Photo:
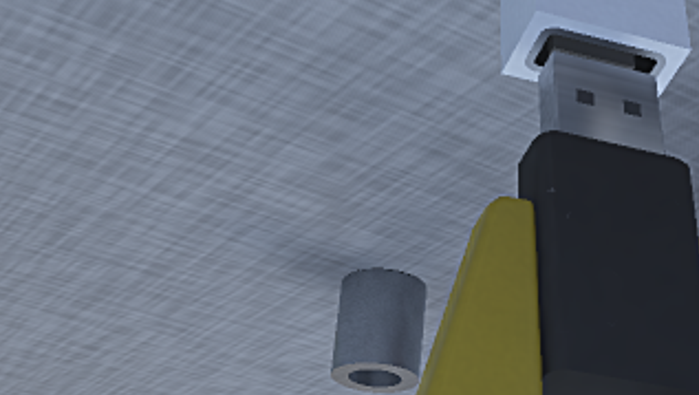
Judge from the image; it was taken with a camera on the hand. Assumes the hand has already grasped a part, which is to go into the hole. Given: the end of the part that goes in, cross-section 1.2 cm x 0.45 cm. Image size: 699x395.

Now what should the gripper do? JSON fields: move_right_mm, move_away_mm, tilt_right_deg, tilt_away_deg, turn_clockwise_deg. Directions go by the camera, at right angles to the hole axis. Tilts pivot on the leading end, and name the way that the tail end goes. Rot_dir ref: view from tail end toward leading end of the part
{"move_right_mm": 0.0, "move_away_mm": 0.0, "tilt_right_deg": 0, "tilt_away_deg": 0, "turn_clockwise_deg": 0}
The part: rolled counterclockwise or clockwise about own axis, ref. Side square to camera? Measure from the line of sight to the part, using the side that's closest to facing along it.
clockwise
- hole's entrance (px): [595, 61]
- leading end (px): [597, 75]
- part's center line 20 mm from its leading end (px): [608, 229]
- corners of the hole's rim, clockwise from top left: [550, 32], [659, 59], [639, 89], [532, 63]
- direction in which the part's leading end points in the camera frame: [-0.04, -0.76, 0.65]
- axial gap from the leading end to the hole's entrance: 1.9 mm
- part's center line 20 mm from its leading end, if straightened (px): [609, 228]
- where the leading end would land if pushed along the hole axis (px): [596, 61]
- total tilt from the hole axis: 0°
